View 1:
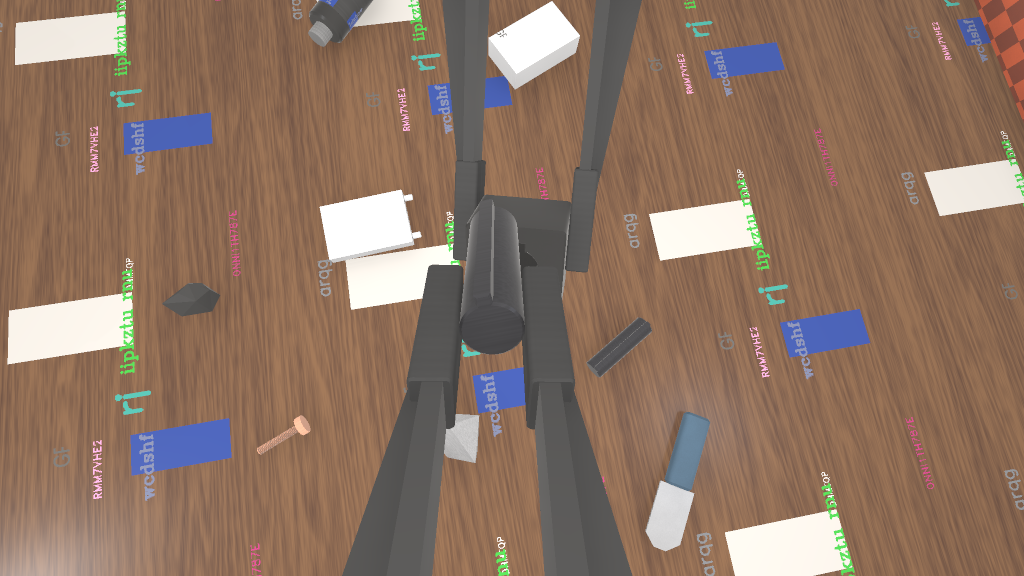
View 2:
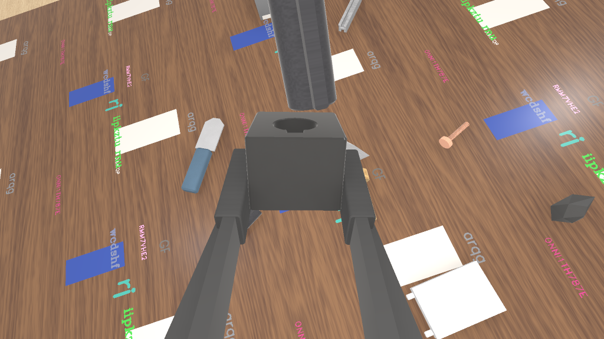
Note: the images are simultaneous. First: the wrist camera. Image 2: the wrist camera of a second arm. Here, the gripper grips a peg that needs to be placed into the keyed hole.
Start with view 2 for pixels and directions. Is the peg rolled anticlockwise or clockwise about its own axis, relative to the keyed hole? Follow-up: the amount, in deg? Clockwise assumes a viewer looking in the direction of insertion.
Anticlockwise, 13°
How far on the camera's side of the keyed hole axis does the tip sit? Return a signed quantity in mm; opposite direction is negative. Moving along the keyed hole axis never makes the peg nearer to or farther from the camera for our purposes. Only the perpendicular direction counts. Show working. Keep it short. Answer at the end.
View 2: tip at (312, 104), keyed hole at (295, 123)
View 1: tip at (493, 227), keyed hole at (515, 270)
Let g be the gap along the axis, d the offset away from view 2's camera, and s the offset to the right in view 2
s ≈ 6.4 mm
In view 2 it looks 6.4 mm out along the axis: 0.96 g + 0.28 d - 0.01 s = 6.4
In view 1 it looks -11.7 mm out along the axis: 0.5 g + 0.84 d + 0.2 s = -11.7
Solving: g = 13.6 mm, d = -23.5 mm
So: 23.5
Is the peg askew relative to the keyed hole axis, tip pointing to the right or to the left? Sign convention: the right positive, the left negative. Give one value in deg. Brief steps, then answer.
Tip at (312, 104)
20 mm back along its center line: (302, 39)
If it were straight, that would be at (314, 38)
The difference has a component of 12.5 px to the left
At about 3.3 px/mm, that's 12.5 / 3.3 = 3.8 mm
Its rear end leans asin(3.8 / 20) = 11° that way, so its tip points to the right
So: 11
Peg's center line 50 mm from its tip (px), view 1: (492, 311)
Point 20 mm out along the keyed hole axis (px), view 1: (506, 297)
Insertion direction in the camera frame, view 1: [0.16, -0.50, 0.85]
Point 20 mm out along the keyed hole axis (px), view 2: (295, 74)
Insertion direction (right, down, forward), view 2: [-0.02, 0.91, 0.42]
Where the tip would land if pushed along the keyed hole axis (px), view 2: (311, 142)
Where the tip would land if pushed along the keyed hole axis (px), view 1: (500, 212)
